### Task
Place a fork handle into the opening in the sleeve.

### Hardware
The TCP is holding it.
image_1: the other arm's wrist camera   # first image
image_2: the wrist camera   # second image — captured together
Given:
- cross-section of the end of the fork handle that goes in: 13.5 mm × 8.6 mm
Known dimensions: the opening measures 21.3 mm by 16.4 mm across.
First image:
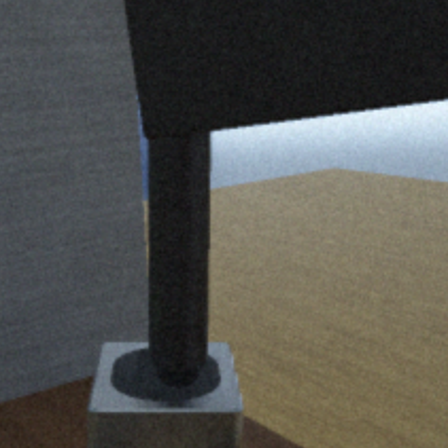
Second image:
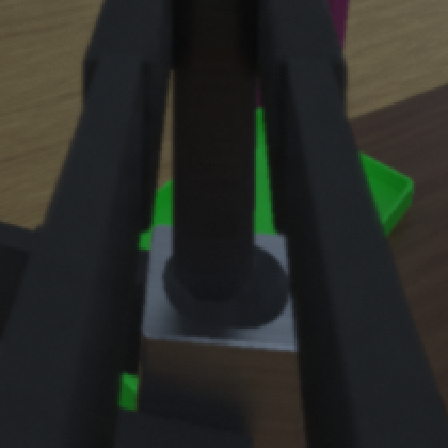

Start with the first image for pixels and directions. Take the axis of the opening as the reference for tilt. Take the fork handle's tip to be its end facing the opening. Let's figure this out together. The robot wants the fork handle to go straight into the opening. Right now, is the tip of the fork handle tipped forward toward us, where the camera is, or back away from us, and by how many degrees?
Back away from us, 5 degrees.

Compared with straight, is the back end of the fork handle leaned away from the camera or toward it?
Toward the camera
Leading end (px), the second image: (212, 287)
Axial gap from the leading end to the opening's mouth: 1 mm
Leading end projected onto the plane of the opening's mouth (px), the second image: (212, 290)
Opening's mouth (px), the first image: (165, 371)
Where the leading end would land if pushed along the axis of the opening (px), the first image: (178, 377)
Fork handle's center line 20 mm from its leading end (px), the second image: (213, 178)
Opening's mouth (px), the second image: (226, 281)
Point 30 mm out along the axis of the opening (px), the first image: (165, 176)
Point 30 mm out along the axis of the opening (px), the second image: (243, 118)

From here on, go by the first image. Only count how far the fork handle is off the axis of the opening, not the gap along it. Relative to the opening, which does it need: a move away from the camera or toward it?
away

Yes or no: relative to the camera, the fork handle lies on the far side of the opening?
No
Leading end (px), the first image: (178, 374)
